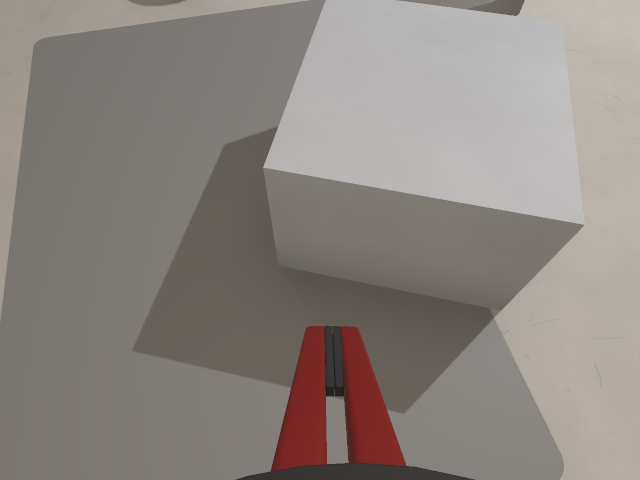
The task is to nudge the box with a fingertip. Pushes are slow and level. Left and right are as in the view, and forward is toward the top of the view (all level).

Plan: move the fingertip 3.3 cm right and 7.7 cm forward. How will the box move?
It slides along with almost no turn.

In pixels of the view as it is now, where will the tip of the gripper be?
[406, 157]

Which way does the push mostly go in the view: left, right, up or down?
up

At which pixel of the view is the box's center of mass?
[414, 149]

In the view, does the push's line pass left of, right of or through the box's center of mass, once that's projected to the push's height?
Through it

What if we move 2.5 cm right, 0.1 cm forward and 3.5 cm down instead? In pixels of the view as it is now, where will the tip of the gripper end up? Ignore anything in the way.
[391, 356]

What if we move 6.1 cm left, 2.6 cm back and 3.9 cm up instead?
[71, 383]

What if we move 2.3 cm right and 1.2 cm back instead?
[403, 365]

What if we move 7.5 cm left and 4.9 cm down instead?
[155, 368]
